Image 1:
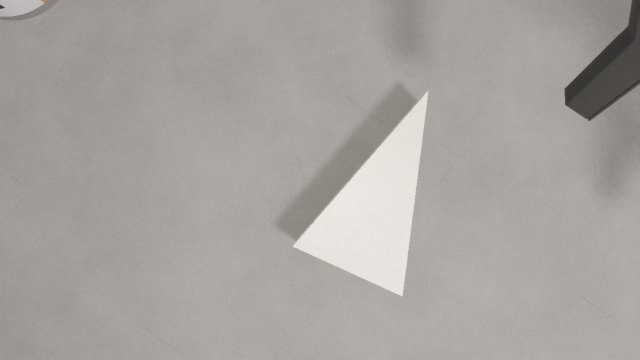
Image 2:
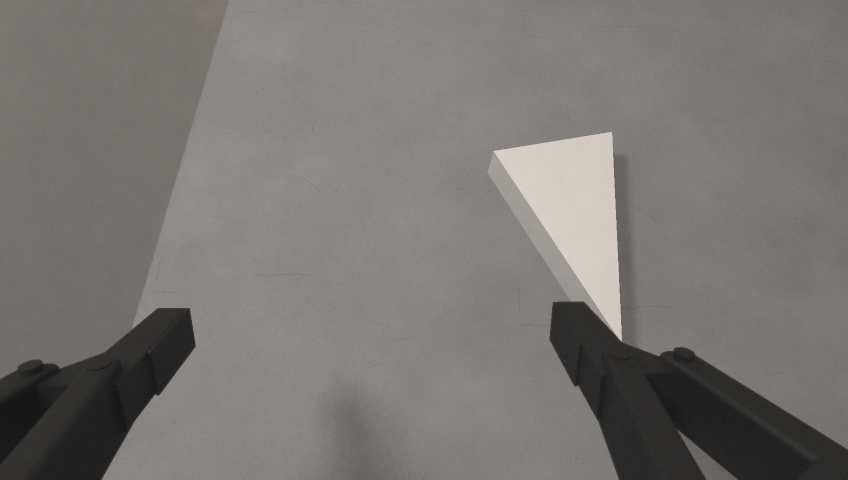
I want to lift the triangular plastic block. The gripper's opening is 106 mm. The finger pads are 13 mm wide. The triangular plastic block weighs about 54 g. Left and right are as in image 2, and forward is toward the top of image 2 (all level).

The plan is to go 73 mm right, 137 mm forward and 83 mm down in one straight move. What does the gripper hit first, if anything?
The triangular plastic block
